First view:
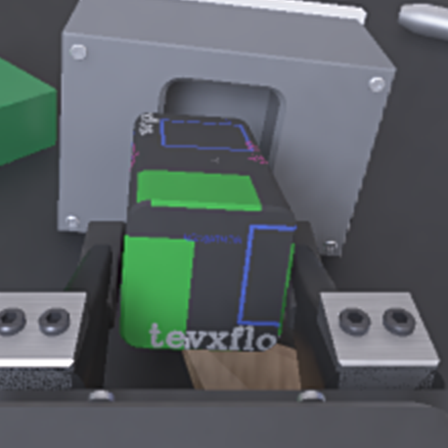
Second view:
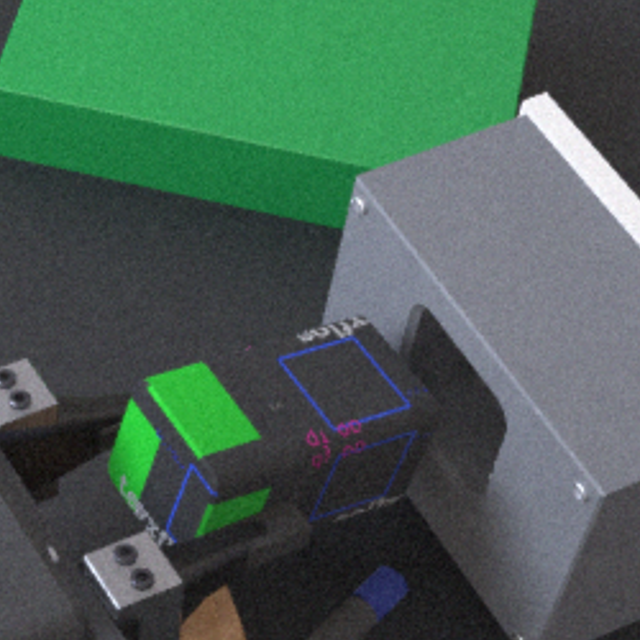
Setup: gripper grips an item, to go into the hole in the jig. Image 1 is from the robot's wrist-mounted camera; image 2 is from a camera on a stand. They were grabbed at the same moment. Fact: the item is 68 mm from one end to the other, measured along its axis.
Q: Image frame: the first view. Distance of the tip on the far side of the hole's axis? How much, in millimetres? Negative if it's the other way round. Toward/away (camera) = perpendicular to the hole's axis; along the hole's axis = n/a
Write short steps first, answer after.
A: The first view: tip at [188, 169], hole at [217, 138]
The second view: tip at [380, 407], hole at [446, 404]
Let g be the gap along the axis, d the offset away from the first view's camera, and s the offset to the right in the first view
s ≈ -10.1 mm
In the first view it looks 9.1 mm out along the axis: 0.49 g + 0.87 d + 0.04 s = 9.1
In the second view it looks 15.3 mm out along the axis: 0.89 g + 0.35 d - 0.28 s = 15.3
Solving: g = 12.5 mm, d = 3.9 mm
Answer: 3.9
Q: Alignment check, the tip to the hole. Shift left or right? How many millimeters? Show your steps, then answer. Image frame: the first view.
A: Tip at [188, 169], hole at [217, 138]
Gap along the axis ≈ 12.4 mm
Pushed straight in, it lands at [188, 149]
Its miss has a component of 29.4 px left
Scale that way ≈ 2.92 px/mm
Offset = 29.4 / 2.92 = 10.1 mm
Answer: 10.1 mm right
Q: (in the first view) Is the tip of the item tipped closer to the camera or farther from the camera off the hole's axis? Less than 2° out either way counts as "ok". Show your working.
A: Tip at [188, 169]
50 mm back along its center line: [200, 242]
If it were straight, that would be at [188, 273]
The difference has a component of 27.9 px closer to the camera
At about 3.1 px/mm, that's 27.9 / 3.1 = 9.0 mm
Its rear end leans asin(9.0 / 50) = 10° that way, so its tip points farther from the camera
Answer: Farther
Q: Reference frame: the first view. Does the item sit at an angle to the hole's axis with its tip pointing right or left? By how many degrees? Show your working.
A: Tip at [188, 169]
50 mm back along its center line: [200, 242]
If it were straight, that would be at [188, 273]
The difference has a component of 13.7 px right
At about 3.96 px/mm, that's 13.7 / 3.96 = 3.5 mm
Its rear end leans asin(3.5 / 50) = 4° that way, so its tip points left
Answer: 4° left
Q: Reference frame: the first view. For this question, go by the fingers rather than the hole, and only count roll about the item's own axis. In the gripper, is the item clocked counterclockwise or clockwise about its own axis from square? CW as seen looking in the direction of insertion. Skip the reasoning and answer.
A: Clockwise
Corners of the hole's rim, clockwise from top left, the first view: [166, 81], [283, 93], [263, 190], [155, 180]
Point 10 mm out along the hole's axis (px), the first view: [218, 153]
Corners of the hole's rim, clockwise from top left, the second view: [418, 302], [505, 416], [474, 505], [392, 394]
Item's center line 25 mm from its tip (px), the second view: [301, 432]
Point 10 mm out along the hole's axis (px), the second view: [412, 418]
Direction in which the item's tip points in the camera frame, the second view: [0.88, -0.24, 0.41]
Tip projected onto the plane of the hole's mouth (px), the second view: [422, 391]
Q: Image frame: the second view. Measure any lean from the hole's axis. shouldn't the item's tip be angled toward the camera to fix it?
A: yes
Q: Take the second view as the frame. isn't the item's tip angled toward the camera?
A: no
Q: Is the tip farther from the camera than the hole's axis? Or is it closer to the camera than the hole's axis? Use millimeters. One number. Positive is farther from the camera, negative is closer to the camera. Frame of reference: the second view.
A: 9.4
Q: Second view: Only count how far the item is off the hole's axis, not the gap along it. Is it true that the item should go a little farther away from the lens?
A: No
